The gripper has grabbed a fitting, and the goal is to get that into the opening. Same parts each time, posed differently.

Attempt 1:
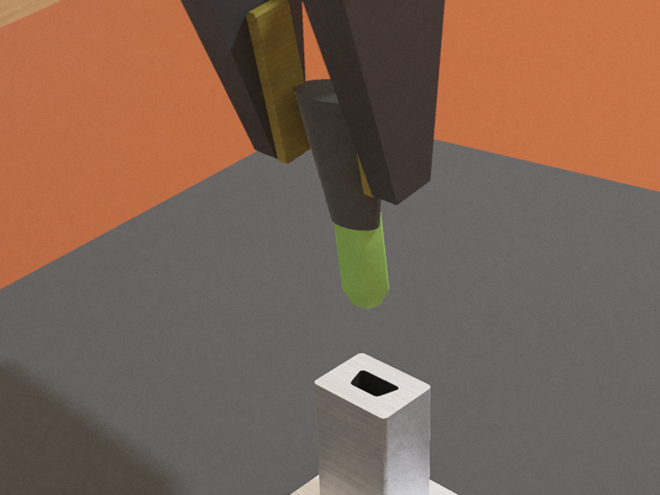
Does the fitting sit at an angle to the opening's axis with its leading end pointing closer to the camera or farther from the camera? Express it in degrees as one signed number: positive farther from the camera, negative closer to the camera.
-2

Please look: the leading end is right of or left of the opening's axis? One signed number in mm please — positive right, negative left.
-1

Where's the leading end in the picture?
[364, 303]

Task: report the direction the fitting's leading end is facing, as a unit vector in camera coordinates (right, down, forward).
[0.12, 0.90, 0.43]

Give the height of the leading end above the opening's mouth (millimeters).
19 mm

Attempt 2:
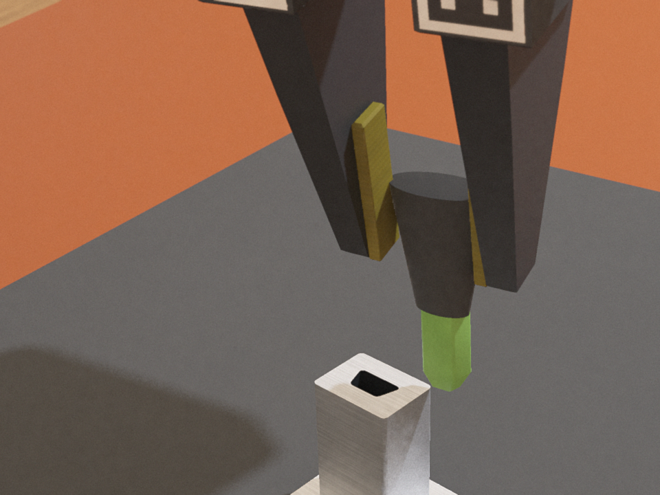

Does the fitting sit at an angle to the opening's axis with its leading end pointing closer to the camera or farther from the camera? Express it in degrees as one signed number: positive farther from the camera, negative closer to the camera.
-2

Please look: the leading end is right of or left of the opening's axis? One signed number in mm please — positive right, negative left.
14

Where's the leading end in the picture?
[444, 385]

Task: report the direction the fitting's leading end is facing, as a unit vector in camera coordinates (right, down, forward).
[0.07, 0.90, 0.43]

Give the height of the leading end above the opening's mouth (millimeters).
2 mm

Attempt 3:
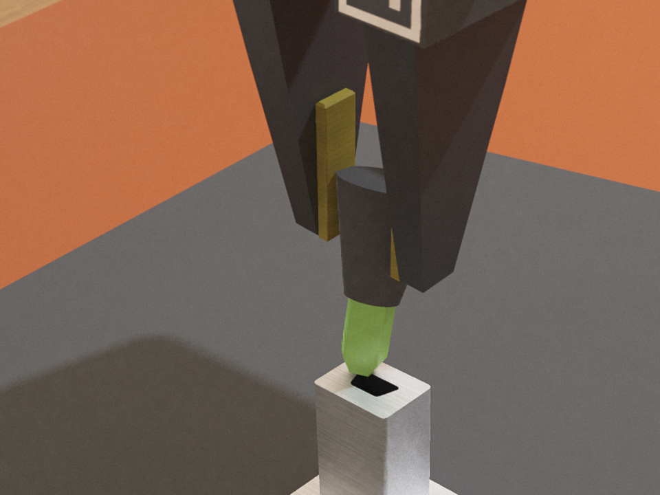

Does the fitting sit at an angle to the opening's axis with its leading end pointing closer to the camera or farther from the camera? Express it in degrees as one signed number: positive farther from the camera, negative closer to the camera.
0

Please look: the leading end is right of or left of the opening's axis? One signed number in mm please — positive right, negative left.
-2

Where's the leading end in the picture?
[360, 370]

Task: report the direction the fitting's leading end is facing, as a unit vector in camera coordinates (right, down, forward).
[-0.12, 0.88, 0.47]

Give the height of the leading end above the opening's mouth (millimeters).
1 mm

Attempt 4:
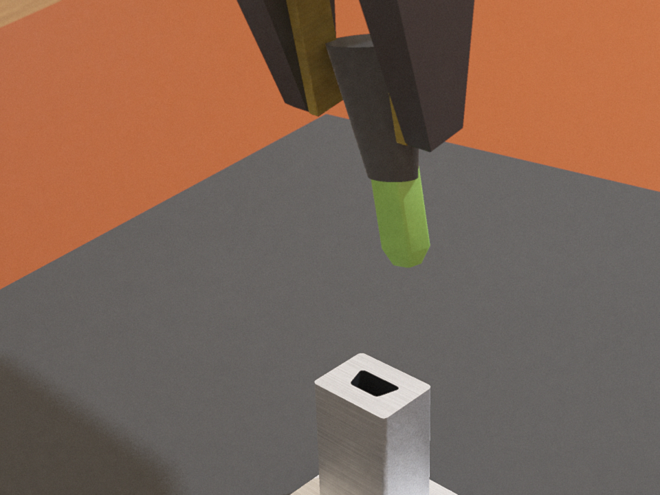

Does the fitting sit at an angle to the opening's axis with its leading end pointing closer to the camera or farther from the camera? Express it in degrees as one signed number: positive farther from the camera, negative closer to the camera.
-8

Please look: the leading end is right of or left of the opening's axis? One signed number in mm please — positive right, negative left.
6

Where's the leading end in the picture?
[405, 263]

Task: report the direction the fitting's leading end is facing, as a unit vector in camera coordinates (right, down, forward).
[0.16, 0.93, 0.33]

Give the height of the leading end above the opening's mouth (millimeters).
27 mm

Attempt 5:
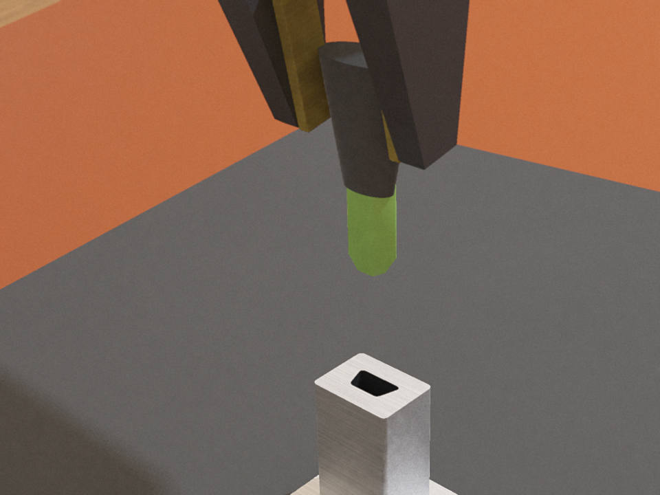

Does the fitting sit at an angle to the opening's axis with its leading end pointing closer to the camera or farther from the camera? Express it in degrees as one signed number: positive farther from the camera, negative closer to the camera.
0

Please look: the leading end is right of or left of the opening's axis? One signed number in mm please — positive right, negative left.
0

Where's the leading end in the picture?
[370, 270]

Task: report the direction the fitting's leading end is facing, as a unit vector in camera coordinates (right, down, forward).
[0.03, 0.88, 0.47]

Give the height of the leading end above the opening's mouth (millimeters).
25 mm

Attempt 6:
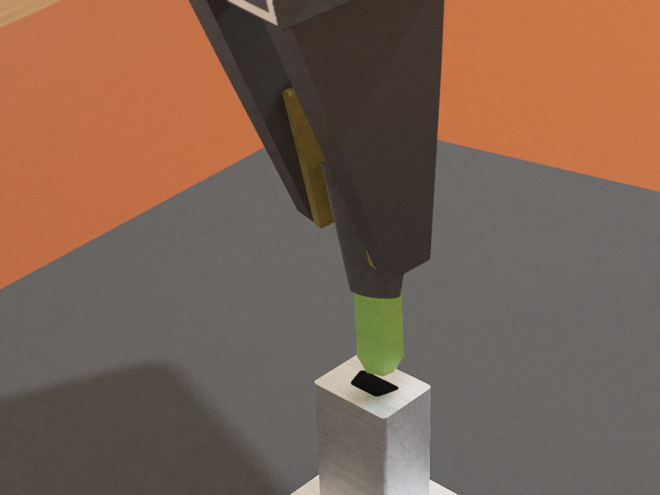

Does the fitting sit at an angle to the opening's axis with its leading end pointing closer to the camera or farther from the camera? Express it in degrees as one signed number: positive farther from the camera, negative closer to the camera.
-8

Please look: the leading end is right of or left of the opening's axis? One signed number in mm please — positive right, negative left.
1

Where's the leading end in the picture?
[378, 371]

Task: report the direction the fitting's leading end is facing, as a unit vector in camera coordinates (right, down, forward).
[0.05, 0.94, 0.34]

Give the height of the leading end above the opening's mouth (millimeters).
2 mm

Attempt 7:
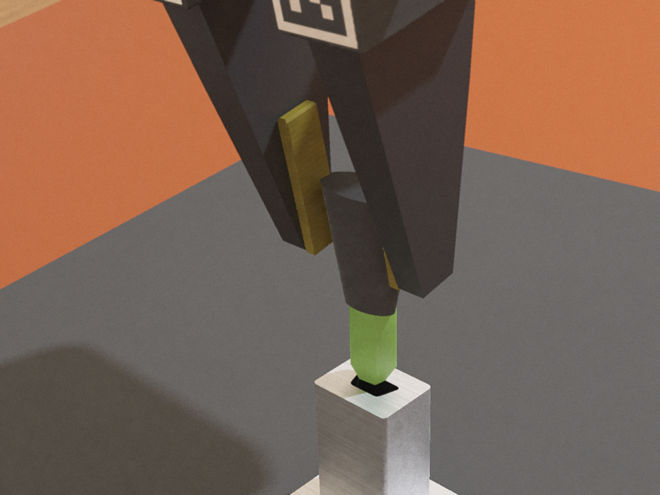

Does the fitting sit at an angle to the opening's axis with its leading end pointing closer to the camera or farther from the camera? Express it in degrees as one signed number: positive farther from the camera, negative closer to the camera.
1

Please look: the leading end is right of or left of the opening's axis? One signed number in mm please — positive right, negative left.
0

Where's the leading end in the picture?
[370, 378]

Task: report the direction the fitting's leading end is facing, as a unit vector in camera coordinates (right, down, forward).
[0.03, 0.88, 0.48]

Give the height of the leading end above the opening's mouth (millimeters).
0 mm

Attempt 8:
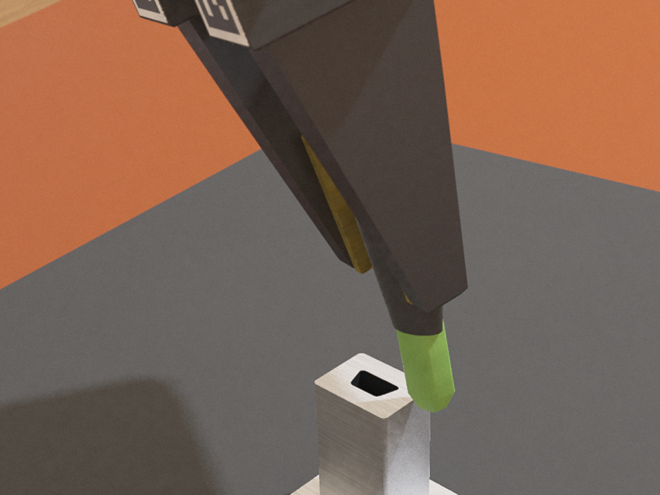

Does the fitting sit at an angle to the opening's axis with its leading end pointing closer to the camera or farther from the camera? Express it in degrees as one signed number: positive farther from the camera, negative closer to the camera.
-6

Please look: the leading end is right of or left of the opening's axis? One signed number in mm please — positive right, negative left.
11

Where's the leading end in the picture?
[431, 406]

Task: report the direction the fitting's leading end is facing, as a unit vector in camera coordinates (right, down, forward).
[0.18, 0.91, 0.36]

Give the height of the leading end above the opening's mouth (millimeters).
1 mm
